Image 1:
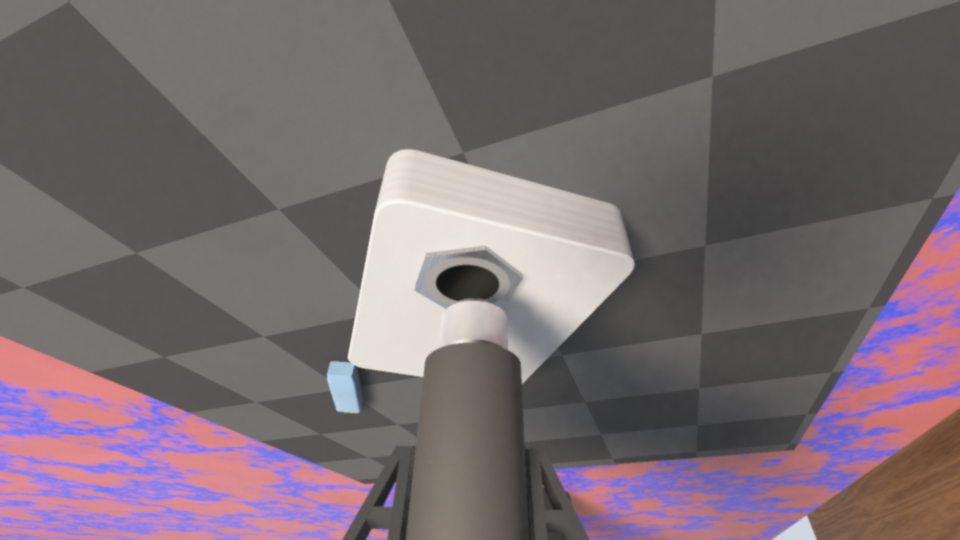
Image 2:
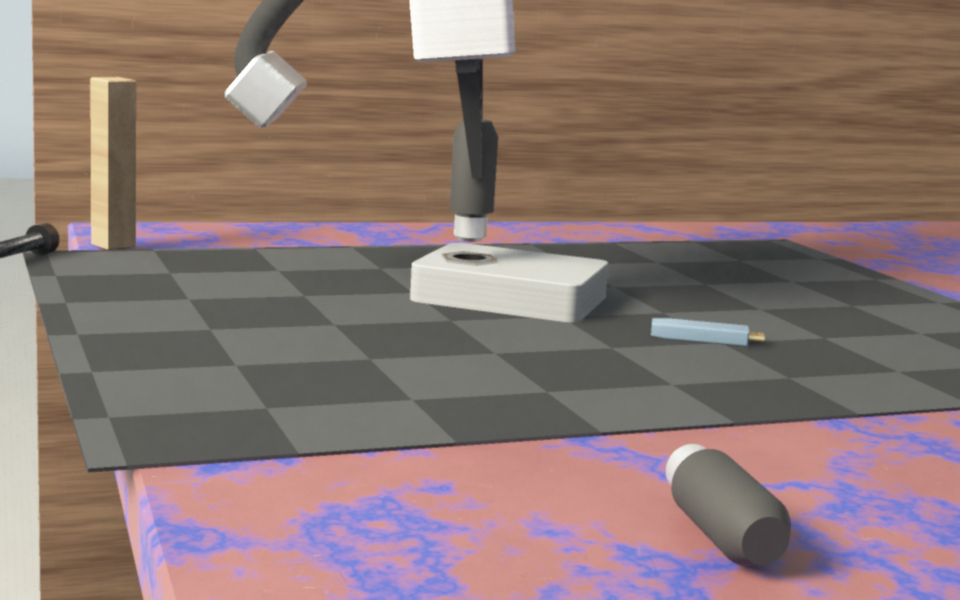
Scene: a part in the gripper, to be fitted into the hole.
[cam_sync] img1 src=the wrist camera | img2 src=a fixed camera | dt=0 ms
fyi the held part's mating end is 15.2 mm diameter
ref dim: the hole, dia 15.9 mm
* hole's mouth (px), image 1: (467, 284)
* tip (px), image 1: (474, 311)
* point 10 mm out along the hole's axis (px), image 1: (466, 319)
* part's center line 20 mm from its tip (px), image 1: (472, 392)
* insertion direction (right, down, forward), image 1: [0.01, -0.78, 0.63]
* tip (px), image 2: (469, 239)
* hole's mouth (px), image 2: (469, 257)
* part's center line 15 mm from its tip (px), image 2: (471, 208)
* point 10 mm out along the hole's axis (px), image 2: (470, 236)
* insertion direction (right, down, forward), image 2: [-0.06, 0.97, 0.23]
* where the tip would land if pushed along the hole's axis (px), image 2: (468, 256)
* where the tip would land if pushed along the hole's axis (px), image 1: (475, 284)
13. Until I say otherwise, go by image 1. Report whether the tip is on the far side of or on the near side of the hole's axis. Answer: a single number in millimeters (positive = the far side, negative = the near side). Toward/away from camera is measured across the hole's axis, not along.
0
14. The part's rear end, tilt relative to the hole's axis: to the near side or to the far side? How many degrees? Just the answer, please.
0 degrees
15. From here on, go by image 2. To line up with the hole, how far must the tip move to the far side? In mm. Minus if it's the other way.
-2
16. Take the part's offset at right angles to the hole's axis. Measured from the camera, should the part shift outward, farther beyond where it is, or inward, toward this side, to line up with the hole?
Inward
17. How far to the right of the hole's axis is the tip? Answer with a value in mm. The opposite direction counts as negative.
0
